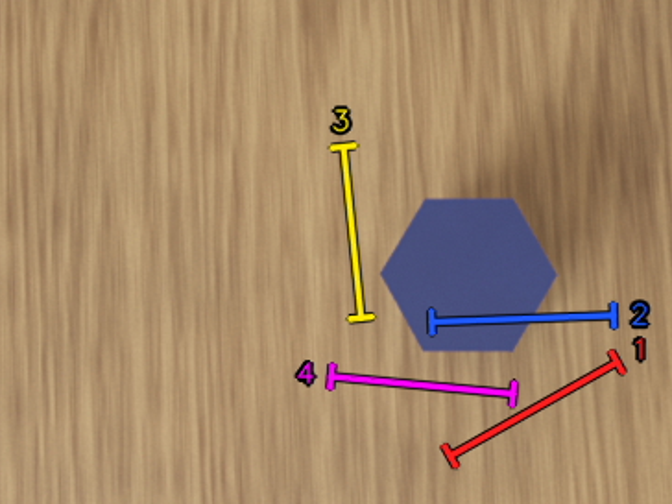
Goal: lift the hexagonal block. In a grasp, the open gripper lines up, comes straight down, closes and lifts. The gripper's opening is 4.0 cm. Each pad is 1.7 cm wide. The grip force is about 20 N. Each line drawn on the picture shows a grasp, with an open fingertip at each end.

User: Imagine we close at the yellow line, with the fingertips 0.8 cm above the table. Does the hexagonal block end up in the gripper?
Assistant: No
